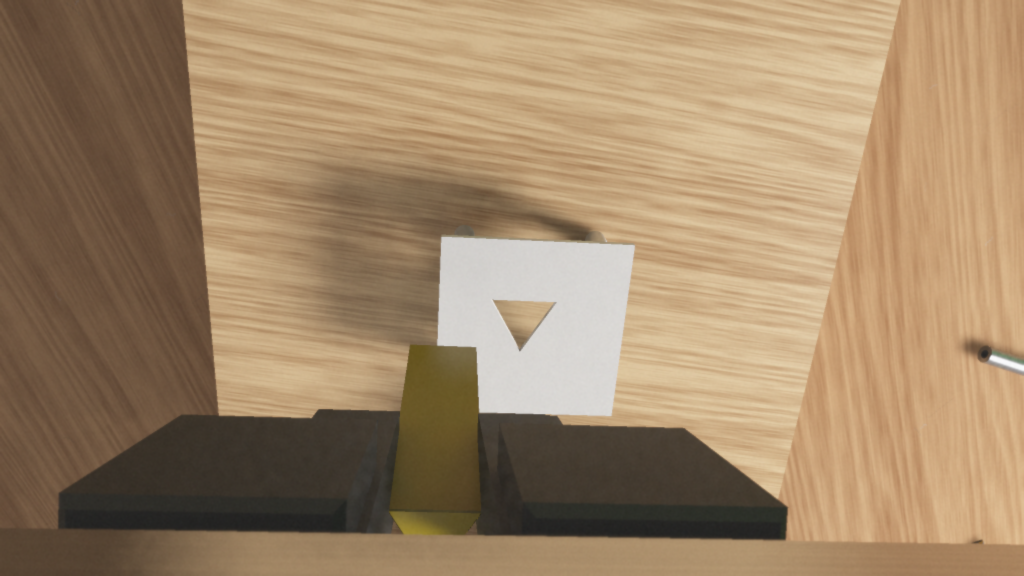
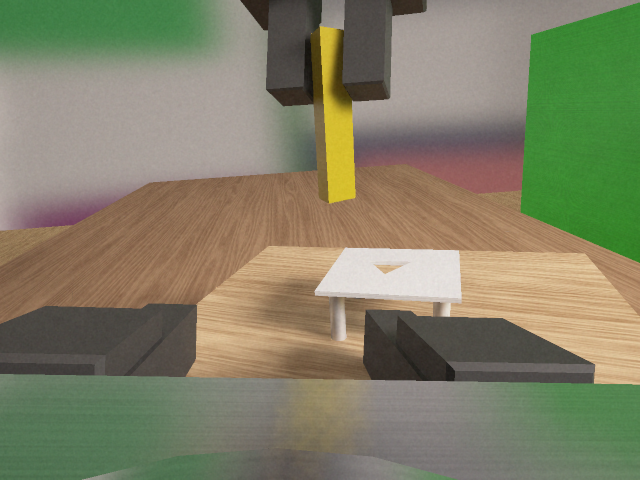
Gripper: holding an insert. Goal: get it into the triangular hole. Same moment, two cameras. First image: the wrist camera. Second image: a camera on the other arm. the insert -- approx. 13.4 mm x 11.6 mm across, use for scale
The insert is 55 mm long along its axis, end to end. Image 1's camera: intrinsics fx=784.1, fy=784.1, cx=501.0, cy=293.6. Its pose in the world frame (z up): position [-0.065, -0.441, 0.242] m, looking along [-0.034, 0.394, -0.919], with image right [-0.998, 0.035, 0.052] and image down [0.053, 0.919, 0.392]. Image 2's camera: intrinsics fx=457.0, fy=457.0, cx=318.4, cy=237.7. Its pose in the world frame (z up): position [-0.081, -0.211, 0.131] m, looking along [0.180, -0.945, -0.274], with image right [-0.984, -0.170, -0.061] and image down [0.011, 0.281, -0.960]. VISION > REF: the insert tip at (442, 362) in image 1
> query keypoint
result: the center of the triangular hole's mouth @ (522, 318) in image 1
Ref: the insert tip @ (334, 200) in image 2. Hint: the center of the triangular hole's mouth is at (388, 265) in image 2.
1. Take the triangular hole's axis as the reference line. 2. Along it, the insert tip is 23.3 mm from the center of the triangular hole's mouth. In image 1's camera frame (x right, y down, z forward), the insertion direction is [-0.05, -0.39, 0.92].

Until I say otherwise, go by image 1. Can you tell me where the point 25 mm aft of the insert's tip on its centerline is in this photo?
(439, 424)

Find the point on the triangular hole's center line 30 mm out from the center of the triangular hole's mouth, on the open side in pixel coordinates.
(534, 382)

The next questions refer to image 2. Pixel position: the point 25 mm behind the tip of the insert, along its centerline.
(330, 126)

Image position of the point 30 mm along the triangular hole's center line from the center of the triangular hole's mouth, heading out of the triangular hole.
(386, 180)

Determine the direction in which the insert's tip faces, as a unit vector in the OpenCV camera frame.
[0.06, 0.97, 0.23]

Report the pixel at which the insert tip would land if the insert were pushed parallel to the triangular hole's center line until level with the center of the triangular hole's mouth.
(337, 263)

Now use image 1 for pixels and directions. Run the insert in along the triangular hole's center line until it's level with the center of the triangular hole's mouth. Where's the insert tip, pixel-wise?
(444, 314)

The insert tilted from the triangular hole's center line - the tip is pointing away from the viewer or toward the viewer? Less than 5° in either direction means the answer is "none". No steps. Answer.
none

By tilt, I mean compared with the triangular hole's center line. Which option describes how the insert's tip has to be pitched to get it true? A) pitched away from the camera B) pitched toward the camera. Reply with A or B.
B

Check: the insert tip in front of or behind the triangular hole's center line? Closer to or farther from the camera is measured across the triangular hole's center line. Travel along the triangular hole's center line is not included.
In front
